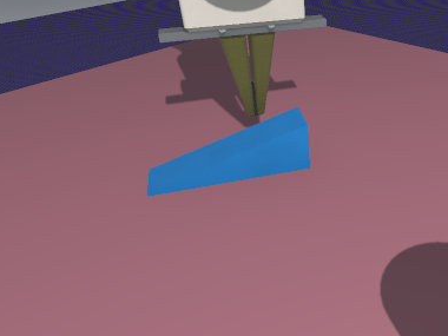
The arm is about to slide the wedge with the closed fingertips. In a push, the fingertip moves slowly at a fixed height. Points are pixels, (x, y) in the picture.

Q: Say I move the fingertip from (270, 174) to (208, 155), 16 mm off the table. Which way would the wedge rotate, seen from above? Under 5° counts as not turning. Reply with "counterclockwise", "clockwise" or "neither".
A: clockwise
